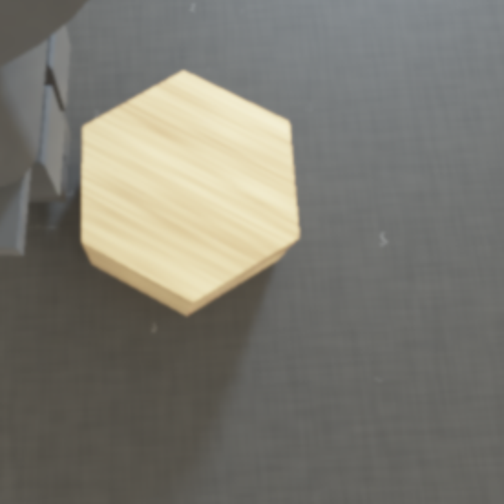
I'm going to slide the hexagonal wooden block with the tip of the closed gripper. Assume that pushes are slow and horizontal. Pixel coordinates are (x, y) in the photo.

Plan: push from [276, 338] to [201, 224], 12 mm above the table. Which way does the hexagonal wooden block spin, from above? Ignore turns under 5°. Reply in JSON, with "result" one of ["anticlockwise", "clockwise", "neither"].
{"result": "neither"}
